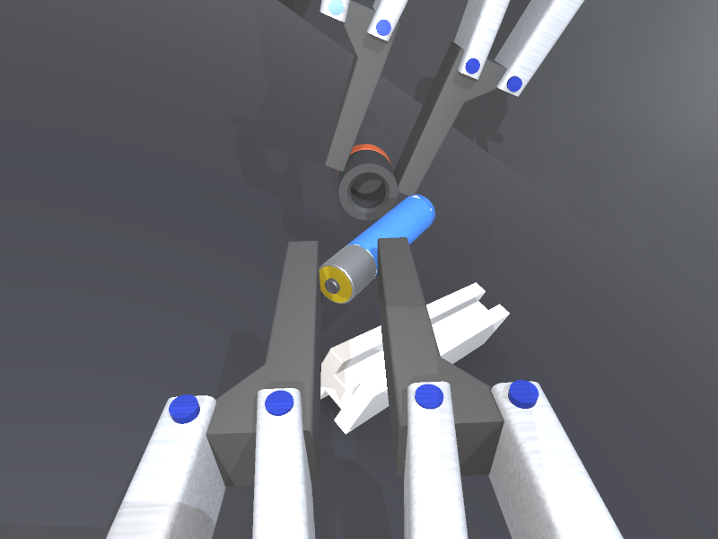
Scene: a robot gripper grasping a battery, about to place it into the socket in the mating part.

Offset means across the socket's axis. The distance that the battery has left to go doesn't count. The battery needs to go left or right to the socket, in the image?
Left

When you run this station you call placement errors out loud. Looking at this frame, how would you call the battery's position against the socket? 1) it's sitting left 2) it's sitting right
2

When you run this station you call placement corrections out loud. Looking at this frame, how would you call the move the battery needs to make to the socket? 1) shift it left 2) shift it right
1

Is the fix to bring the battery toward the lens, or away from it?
Away from the lens, 2.3 mm.

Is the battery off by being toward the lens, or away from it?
Toward the lens, 2.3 mm.

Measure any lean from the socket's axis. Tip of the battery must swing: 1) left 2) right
1
